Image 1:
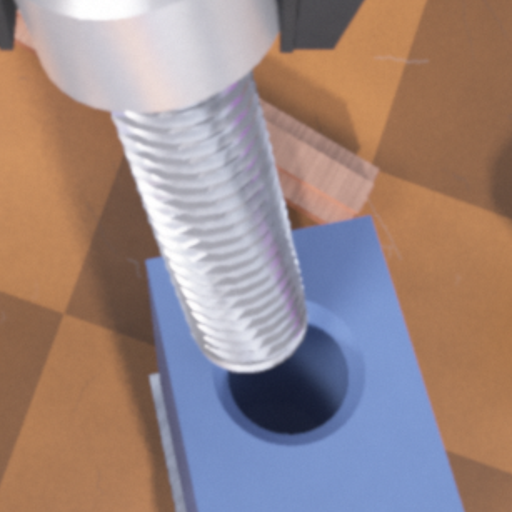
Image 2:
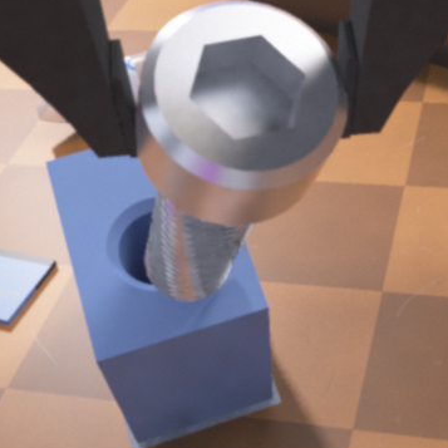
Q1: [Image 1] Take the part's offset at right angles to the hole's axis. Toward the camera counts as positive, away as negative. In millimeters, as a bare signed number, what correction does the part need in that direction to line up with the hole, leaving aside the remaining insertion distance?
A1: 5.1

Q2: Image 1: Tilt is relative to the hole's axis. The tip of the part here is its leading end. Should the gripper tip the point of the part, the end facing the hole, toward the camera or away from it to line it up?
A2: Away from it

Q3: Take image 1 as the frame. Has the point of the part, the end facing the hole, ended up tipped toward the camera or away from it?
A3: Toward the camera

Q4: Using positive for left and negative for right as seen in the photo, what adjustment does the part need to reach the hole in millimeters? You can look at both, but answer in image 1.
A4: -5.8 mm

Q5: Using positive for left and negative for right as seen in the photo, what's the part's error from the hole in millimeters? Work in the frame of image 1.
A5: +5.8 mm

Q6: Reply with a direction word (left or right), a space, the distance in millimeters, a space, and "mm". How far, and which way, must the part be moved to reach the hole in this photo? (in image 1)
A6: right 5.8 mm

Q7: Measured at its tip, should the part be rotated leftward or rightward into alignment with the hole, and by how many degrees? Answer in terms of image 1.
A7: Leftward, 12°

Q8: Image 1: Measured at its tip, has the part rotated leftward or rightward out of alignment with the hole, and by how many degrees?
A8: Rightward, 12°

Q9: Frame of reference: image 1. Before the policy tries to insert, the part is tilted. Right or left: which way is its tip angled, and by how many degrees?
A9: Right, 12 degrees
